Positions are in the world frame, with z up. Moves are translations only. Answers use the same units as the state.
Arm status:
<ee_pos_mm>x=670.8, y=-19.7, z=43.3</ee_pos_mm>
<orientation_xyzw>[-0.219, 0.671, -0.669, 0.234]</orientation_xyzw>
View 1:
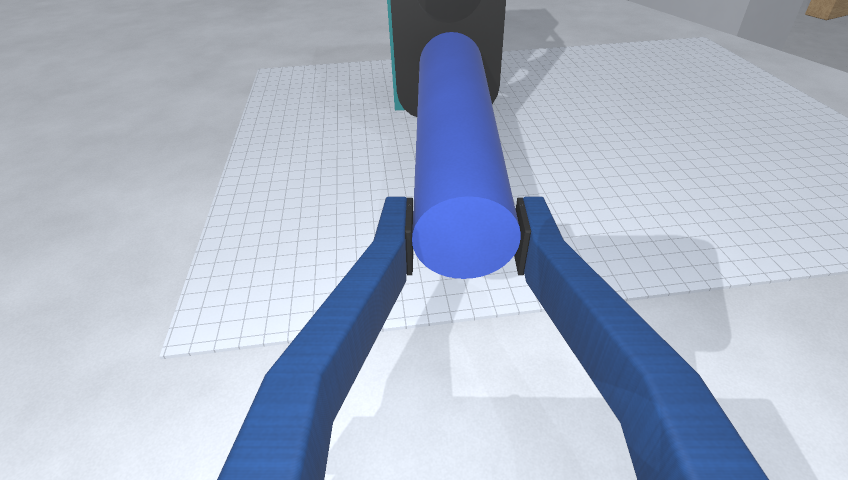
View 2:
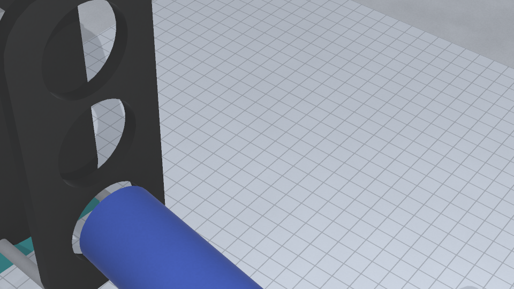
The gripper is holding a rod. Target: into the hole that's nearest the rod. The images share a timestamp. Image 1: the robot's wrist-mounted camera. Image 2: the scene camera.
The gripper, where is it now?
x=670.8, y=-19.7, z=43.3
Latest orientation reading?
[-0.219, 0.671, -0.669, 0.234]
